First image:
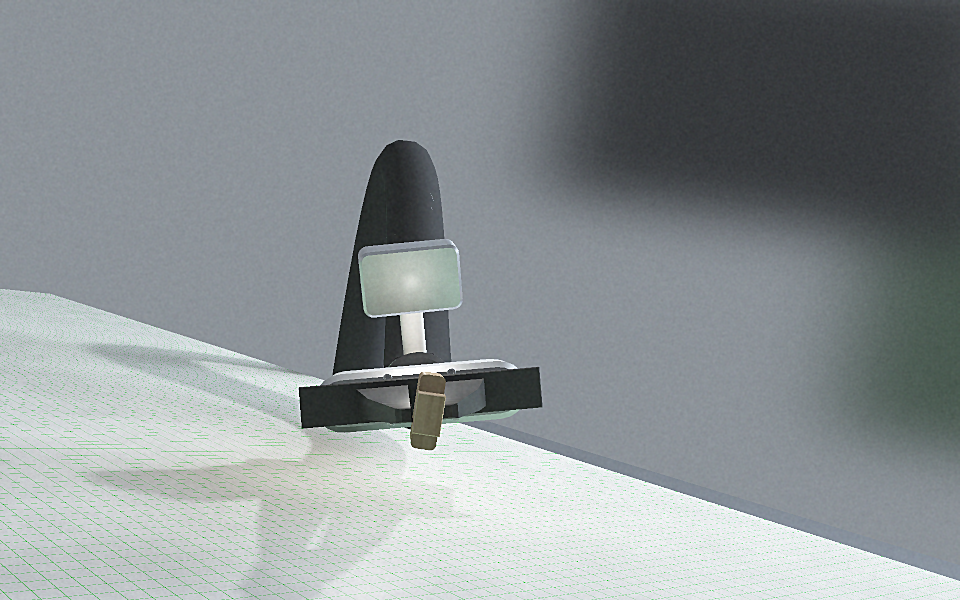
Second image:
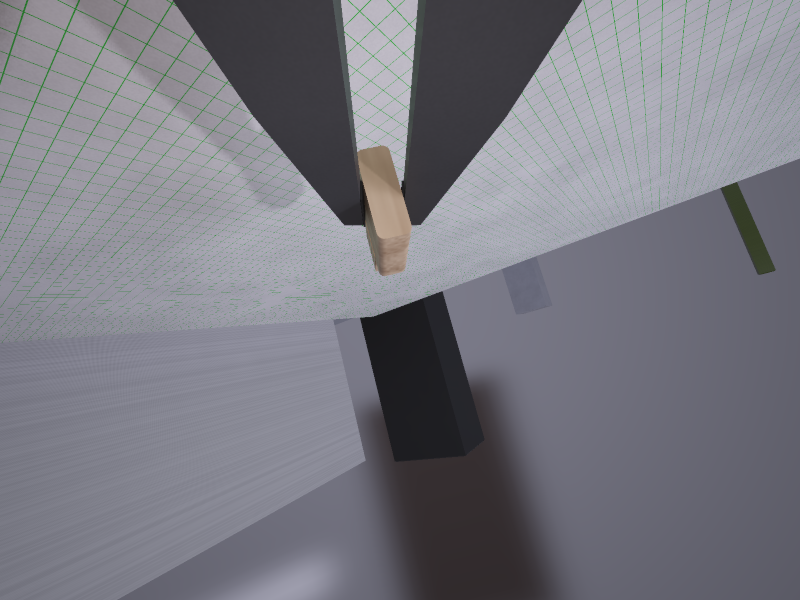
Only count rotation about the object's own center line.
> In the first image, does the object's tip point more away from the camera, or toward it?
toward
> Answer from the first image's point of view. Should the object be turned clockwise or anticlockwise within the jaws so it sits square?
anticlockwise
